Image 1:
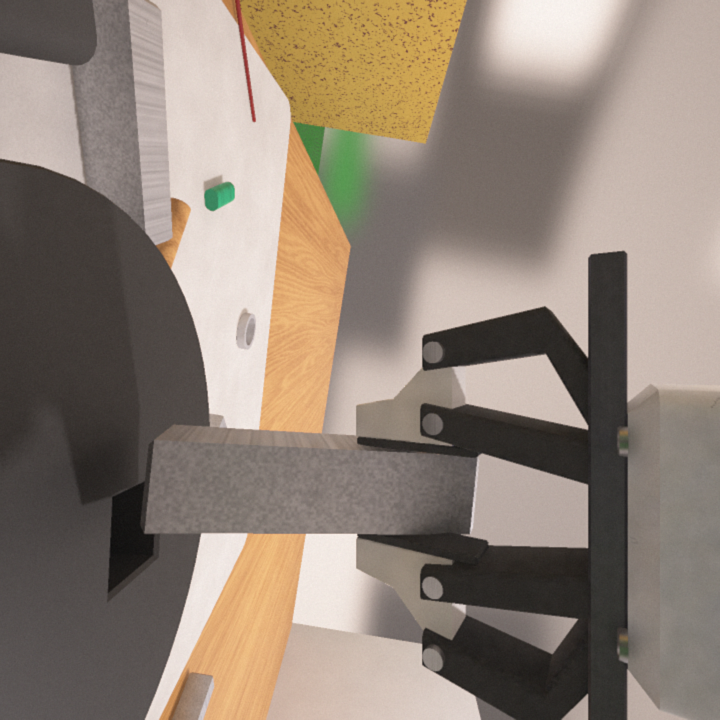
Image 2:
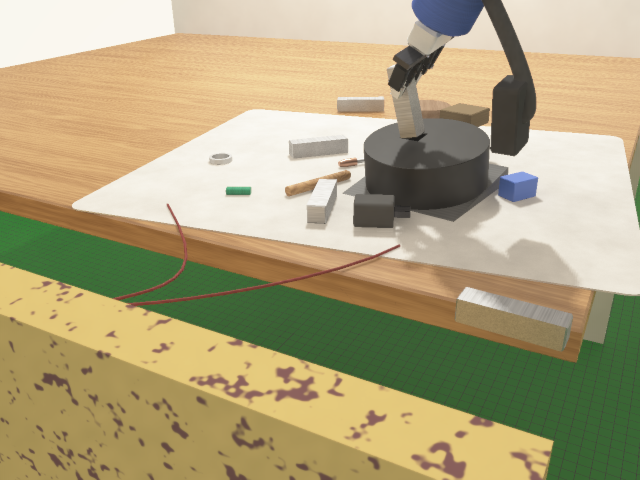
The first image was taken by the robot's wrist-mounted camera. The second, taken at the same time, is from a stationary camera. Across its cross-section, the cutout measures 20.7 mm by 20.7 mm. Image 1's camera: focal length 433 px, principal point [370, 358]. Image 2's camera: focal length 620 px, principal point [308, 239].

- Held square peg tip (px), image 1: [154, 473]
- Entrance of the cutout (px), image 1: [138, 529]
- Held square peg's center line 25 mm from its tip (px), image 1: [270, 477]
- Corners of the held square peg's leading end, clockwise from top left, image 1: [148, 444], [166, 430], [159, 498], [140, 524]
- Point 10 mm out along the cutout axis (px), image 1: [180, 530]
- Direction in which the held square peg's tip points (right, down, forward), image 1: [-0.97, -0.10, -0.23]
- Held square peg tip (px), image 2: [413, 135]
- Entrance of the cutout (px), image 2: [413, 135]
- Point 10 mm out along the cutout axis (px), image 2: [413, 126]
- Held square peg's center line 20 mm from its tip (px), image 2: [409, 117]
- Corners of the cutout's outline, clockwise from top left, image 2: [400, 137], [410, 130], [427, 133], [417, 140]
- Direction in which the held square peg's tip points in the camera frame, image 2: [0.25, 0.91, 0.34]
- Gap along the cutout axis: 7.1 mm
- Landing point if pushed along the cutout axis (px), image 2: [413, 142]
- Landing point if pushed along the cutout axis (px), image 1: [122, 472]
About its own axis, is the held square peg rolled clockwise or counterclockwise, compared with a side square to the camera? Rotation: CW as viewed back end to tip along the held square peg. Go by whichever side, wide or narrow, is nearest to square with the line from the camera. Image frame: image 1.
Counterclockwise
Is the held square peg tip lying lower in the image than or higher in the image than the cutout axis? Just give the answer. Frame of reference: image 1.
Higher
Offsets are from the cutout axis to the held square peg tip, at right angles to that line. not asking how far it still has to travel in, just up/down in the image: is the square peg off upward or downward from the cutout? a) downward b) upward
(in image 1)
b
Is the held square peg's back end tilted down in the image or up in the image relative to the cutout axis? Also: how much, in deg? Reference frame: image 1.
0 degrees
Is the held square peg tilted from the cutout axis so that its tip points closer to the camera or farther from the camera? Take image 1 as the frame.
Closer
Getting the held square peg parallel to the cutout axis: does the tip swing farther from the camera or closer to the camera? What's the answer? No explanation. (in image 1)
Farther
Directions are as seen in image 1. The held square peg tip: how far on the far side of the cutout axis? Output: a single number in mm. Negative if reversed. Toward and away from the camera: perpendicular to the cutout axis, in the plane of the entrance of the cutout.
-12.1
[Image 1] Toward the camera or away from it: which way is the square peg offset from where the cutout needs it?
Toward
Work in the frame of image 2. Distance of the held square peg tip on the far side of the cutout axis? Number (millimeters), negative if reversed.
-17.1
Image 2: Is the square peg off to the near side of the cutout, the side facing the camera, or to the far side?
near
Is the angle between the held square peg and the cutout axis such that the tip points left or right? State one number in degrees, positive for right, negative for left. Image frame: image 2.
10
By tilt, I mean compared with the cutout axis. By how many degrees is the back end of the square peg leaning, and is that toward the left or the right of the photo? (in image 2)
10°, toward the left.
